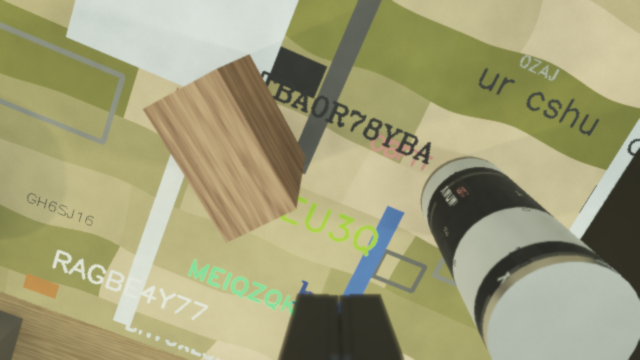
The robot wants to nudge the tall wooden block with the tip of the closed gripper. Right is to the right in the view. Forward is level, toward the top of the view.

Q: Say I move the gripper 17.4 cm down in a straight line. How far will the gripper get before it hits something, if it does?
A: About 13.8 cm
